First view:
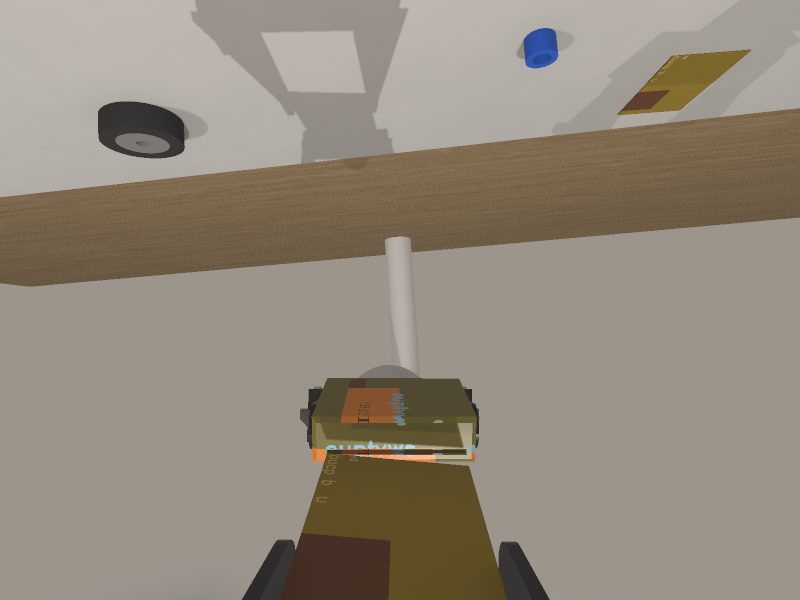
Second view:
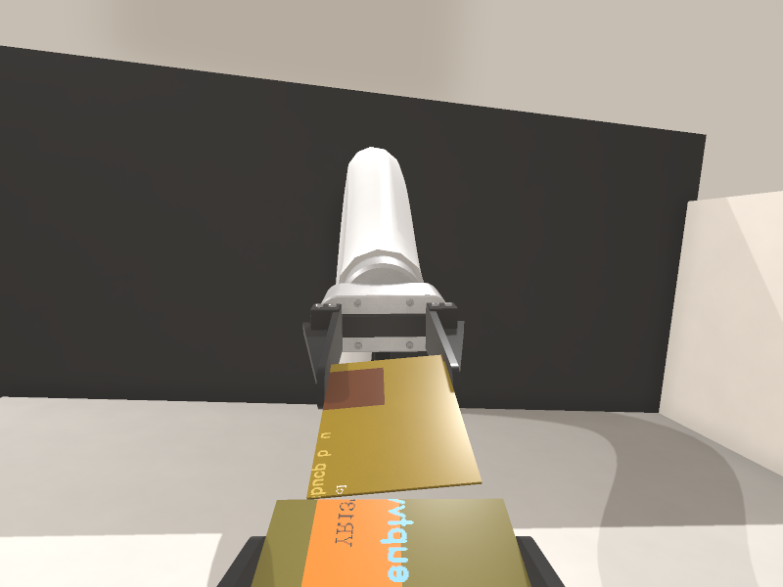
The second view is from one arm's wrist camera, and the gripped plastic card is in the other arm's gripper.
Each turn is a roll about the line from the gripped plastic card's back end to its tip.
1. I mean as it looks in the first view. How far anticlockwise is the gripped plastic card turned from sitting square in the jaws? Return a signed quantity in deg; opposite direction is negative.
-5

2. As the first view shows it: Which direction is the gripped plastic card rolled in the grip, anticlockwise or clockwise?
clockwise

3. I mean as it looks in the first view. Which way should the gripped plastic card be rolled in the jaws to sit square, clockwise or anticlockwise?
anticlockwise

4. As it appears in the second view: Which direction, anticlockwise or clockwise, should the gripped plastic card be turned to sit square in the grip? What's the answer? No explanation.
clockwise
